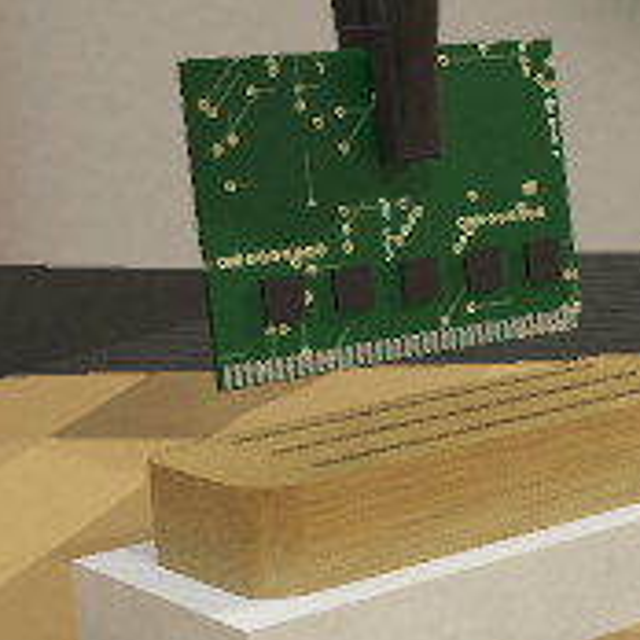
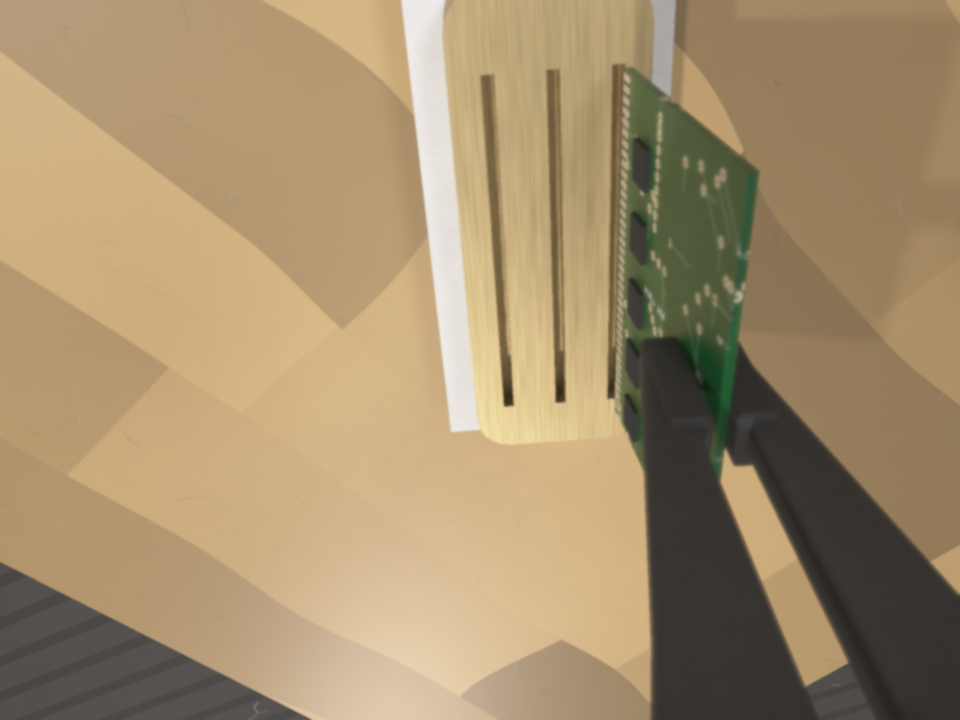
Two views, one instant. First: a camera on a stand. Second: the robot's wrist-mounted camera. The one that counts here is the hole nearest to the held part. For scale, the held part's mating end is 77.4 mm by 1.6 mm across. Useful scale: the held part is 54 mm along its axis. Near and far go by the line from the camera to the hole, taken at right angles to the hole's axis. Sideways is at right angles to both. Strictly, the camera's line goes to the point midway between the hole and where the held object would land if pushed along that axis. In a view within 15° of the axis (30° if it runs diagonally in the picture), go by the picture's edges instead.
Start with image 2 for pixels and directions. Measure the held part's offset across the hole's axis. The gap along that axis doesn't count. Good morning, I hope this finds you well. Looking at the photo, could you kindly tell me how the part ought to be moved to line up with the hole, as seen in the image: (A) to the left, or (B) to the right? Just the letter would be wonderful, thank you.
A
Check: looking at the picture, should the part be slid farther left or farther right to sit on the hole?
Farther left
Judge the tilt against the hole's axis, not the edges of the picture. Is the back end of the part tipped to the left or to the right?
right
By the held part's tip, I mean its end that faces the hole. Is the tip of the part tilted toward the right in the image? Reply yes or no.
no
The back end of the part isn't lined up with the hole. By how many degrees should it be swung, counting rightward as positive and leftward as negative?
-5°
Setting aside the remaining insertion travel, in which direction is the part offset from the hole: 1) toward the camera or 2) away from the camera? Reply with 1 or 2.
1
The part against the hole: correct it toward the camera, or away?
away
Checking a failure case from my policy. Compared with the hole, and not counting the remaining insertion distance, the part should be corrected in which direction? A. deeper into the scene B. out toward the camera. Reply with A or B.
A
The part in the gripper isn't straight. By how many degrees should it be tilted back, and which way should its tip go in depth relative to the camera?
3°, tip away from the camera
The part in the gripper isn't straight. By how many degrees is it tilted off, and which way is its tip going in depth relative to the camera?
3°, tip toward the camera
